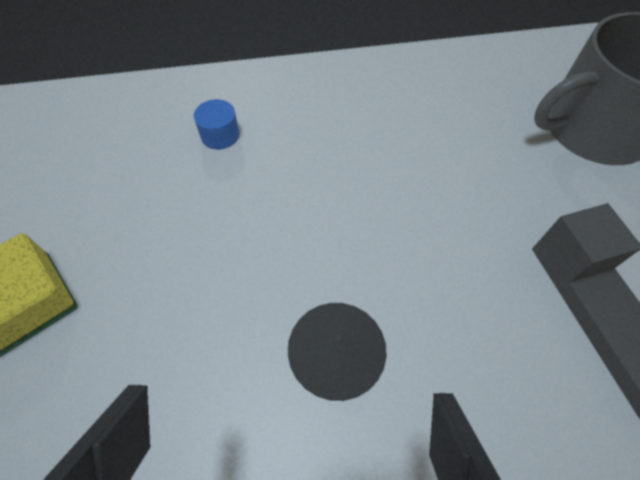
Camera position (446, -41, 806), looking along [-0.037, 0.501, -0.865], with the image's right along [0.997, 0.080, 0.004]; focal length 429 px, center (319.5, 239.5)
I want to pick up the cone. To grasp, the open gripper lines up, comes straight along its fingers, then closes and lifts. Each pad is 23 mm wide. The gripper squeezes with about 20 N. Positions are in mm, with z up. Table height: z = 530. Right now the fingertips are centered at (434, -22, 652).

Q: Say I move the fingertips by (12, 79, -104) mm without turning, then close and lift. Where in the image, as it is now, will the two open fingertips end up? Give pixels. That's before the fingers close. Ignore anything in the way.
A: (258, 309) and (406, 313)

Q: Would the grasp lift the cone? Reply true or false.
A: false
